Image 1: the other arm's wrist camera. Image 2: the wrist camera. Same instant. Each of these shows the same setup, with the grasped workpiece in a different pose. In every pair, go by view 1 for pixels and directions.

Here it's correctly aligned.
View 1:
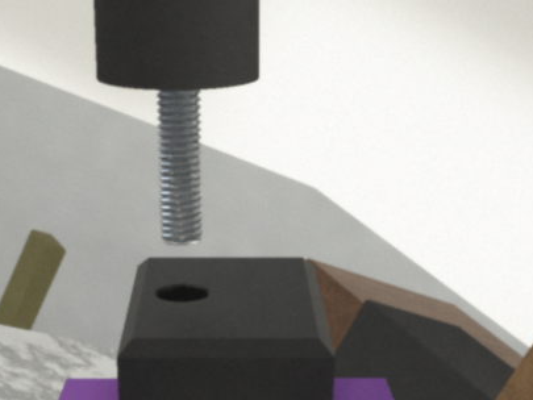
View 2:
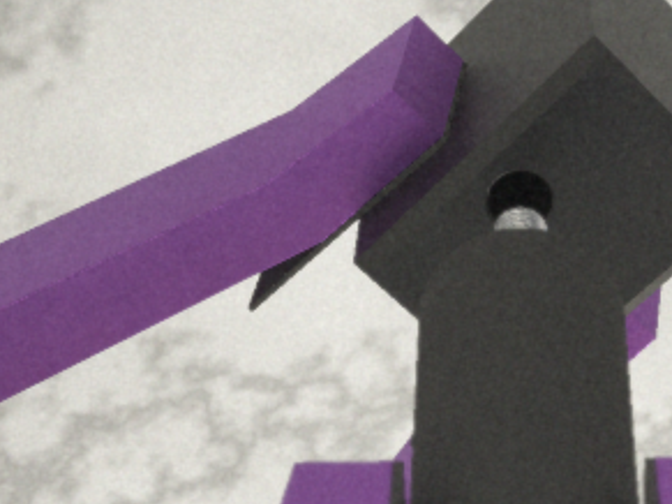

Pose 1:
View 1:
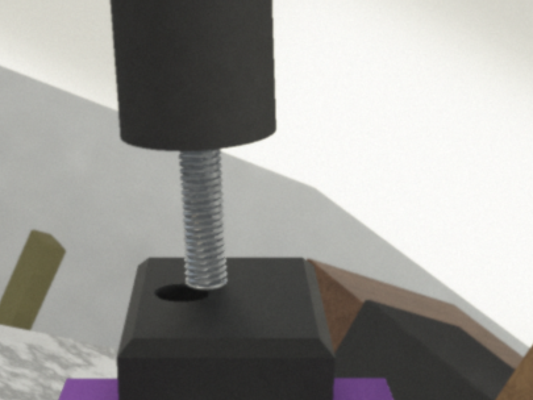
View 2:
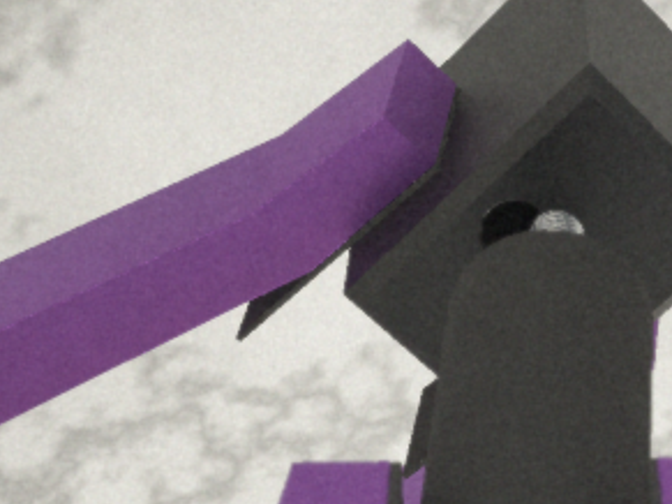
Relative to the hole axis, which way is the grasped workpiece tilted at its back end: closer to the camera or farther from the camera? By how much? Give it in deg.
2° closer
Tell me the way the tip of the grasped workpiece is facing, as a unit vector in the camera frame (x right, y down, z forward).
[0.04, 0.87, 0.49]

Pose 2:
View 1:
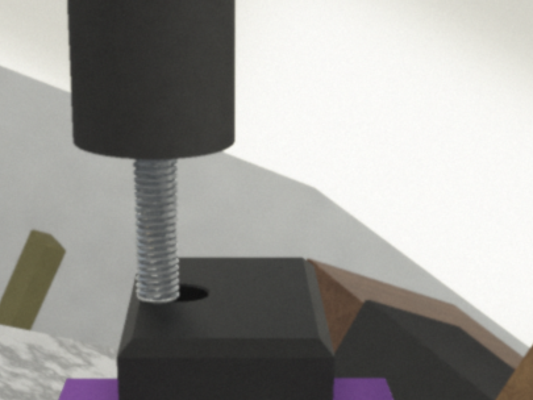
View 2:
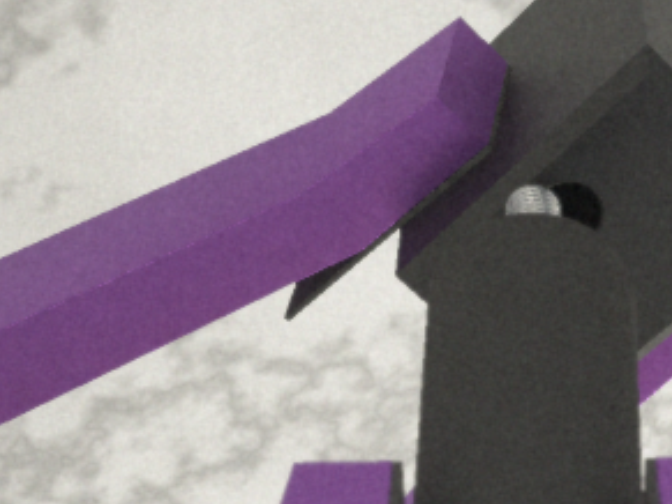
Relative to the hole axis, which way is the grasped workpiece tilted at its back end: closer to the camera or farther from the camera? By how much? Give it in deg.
1° closer
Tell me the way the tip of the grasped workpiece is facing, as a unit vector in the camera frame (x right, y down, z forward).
[-0.01, 0.87, 0.49]

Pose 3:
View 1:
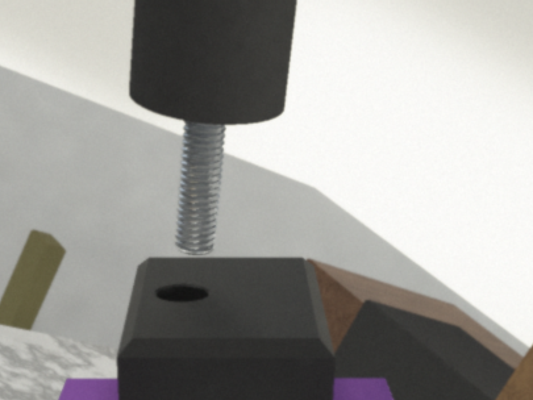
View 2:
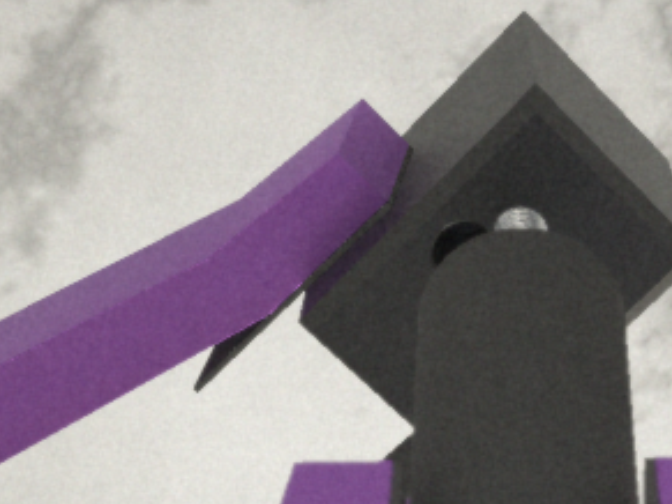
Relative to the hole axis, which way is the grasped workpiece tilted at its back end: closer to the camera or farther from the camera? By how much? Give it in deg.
8° closer
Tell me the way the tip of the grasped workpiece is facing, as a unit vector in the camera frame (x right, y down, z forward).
[-0.10, 0.82, 0.57]

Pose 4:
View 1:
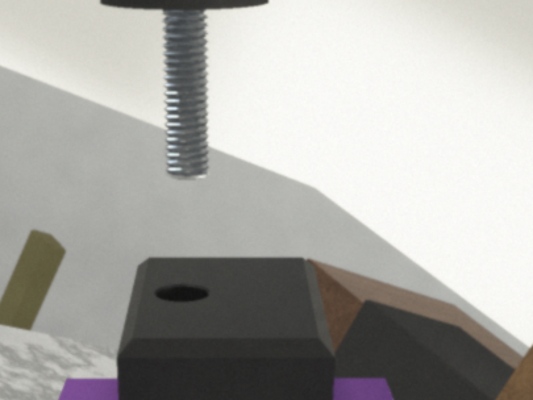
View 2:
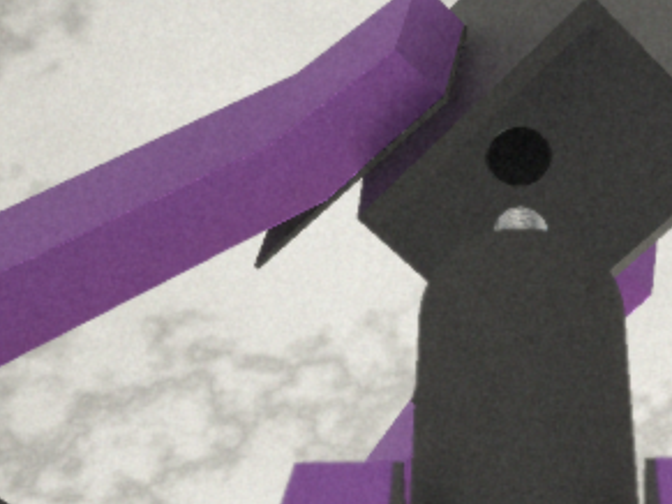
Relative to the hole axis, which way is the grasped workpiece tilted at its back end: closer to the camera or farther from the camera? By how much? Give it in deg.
0°
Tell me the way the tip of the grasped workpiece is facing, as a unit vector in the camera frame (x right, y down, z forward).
[0.00, 0.89, 0.46]
